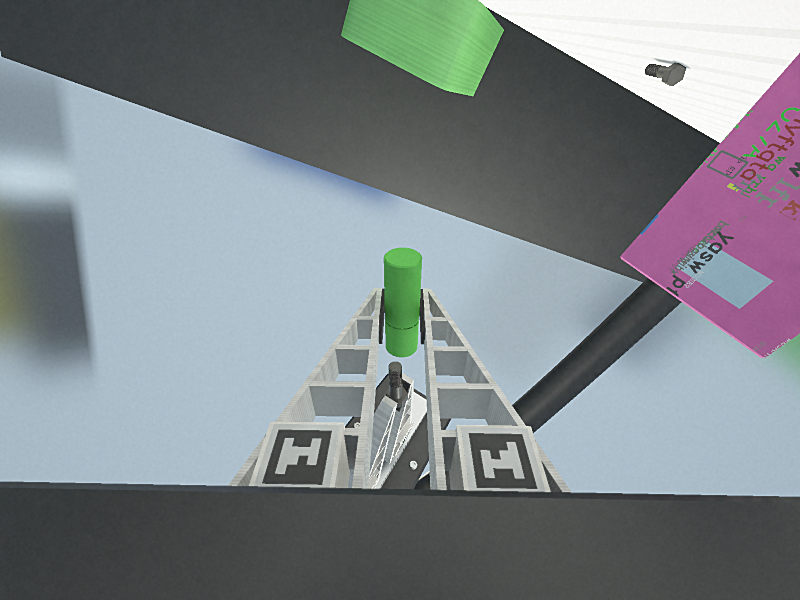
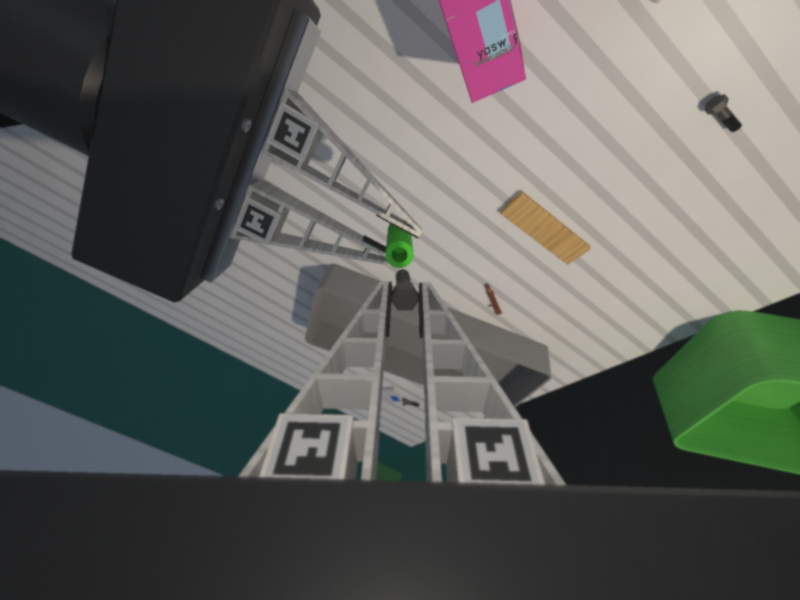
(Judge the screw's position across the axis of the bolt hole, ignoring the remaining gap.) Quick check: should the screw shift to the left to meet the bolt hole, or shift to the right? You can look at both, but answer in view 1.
It should shift to the right.

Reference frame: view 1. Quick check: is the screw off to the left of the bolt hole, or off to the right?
It's off to the left.

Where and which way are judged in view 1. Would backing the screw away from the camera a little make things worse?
Yes

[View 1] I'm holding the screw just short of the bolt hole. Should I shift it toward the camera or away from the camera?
I should shift it toward the camera.

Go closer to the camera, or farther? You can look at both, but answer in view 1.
Closer.
